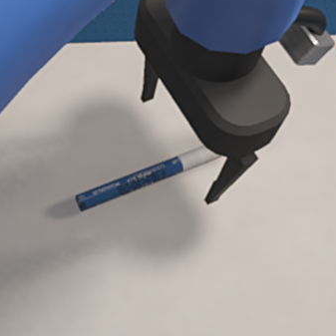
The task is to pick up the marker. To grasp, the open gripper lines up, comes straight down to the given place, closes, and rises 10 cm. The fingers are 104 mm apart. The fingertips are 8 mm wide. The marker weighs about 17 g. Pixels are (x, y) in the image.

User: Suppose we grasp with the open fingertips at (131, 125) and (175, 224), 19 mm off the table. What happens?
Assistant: The fingers miss it, and close on air.
